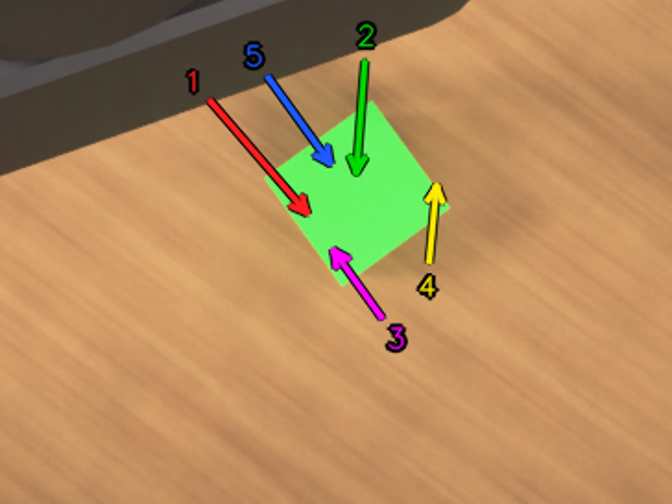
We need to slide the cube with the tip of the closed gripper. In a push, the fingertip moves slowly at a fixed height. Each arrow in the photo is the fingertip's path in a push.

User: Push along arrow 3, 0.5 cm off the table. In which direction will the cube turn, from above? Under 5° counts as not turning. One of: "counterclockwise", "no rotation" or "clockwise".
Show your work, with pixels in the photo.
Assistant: The push goes from (381, 317) to (333, 250).
In the photo, it goes mostly up.
The center of mass is at (356, 193).
The push's line passes left of the center of mass.
Pushing up, left of the center of mass, turns it clockwise.
Answer: clockwise
